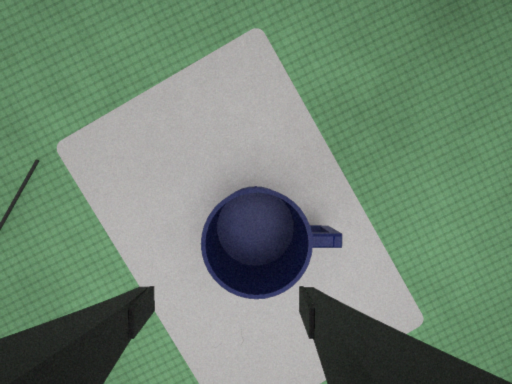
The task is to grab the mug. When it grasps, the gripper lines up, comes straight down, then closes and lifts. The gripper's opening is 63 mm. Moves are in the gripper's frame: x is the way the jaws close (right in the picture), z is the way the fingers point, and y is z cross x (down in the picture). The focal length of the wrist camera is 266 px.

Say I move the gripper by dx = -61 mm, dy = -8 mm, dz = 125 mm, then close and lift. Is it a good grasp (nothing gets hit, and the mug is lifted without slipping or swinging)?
No.

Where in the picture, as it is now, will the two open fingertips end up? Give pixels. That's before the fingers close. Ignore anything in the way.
[136, 227] and [206, 228]

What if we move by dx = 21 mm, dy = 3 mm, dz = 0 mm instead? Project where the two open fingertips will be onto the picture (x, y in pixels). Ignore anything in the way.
[203, 305] and [345, 305]

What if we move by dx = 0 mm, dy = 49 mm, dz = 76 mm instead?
[193, 317] and [279, 317]

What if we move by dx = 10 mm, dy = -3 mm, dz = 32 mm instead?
[194, 267] and [307, 267]

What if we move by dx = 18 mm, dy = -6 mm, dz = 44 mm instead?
[211, 255] and [315, 256]

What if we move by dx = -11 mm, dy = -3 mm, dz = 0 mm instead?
[130, 290] and [274, 291]

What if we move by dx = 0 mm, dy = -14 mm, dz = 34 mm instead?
[176, 246] and [288, 247]

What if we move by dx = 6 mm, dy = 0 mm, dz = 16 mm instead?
[177, 284] and [304, 284]

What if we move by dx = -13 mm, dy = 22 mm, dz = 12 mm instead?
[137, 330] and [267, 330]
